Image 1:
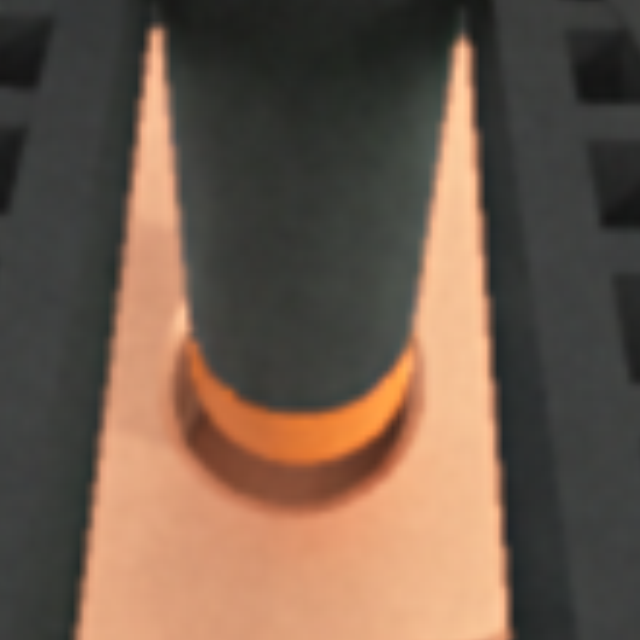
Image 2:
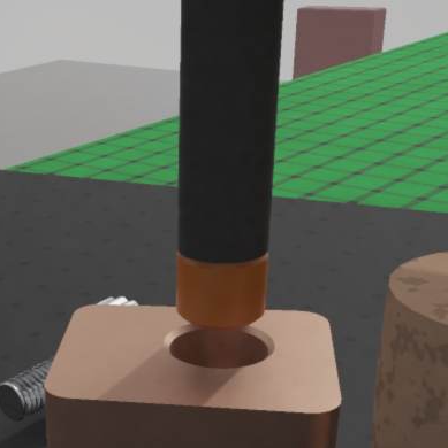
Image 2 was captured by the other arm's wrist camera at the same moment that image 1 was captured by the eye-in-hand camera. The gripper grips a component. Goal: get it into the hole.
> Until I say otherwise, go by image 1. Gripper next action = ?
It's lined up and straight, so push it straight in.
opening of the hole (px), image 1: (291, 382)
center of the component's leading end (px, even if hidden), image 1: (300, 358)
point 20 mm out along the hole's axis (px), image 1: (293, 293)
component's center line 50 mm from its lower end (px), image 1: (308, 79)
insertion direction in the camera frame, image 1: [-0.02, 0.45, 0.89]
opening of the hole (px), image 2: (218, 343)
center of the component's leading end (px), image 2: (219, 313)
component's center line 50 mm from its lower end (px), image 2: (231, 13)
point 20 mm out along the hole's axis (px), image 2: (222, 236)
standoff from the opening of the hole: 5.6 mm
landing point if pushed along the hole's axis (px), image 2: (218, 342)
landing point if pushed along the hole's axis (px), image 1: (299, 381)
